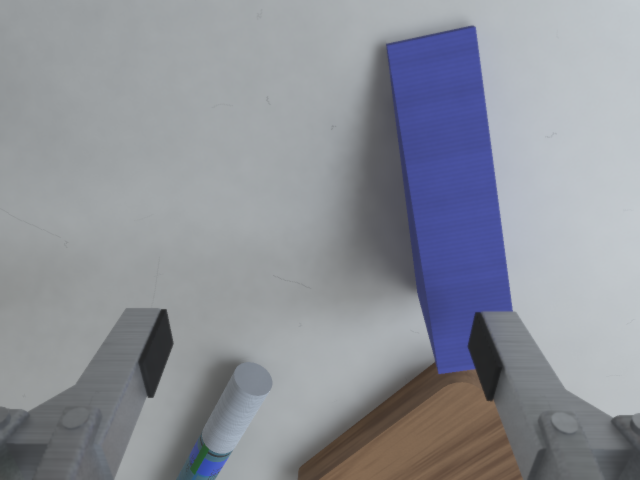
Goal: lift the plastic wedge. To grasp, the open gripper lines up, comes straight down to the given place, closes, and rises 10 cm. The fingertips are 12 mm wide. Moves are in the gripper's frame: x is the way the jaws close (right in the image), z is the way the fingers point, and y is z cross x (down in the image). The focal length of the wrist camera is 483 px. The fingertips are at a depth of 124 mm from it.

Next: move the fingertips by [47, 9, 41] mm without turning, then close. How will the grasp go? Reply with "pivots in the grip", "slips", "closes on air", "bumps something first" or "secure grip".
secure grip

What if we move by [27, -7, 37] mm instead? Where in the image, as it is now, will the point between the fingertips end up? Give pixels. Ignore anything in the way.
[408, 231]
